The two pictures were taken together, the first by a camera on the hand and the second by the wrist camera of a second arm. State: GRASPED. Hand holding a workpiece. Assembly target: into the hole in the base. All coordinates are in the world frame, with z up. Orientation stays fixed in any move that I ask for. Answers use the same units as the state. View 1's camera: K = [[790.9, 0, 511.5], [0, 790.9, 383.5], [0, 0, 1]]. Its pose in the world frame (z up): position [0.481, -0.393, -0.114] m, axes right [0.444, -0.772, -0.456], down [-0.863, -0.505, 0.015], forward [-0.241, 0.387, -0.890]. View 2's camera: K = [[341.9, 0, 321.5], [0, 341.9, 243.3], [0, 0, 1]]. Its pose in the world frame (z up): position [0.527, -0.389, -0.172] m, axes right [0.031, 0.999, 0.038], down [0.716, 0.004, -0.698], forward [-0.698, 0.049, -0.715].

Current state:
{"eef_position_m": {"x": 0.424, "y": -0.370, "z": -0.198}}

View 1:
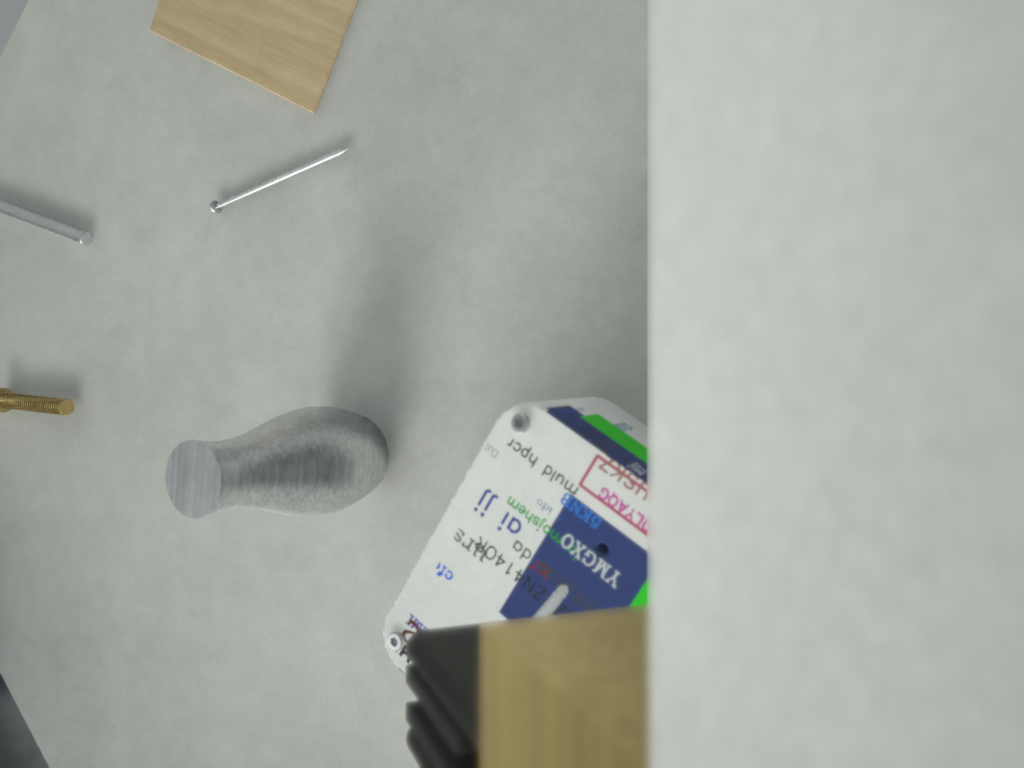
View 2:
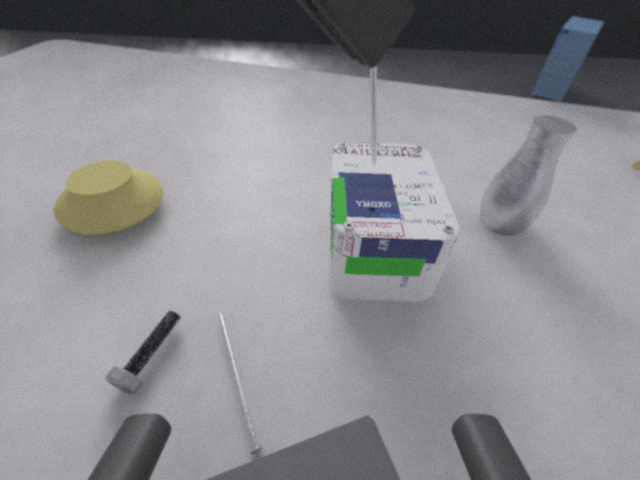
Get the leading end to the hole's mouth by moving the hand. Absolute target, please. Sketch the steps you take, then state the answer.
Now at {"x": 0.424, "y": -0.370, "z": -0.198}
Move by {"x": 0.002, "y": 0.002, "z": -0.018}
x: 0.424 + 0.002 = 0.426
y: -0.370 + 0.002 = -0.368
z: -0.198 - 0.018 = -0.216
Answer: {"x": 0.426, "y": -0.368, "z": -0.216}
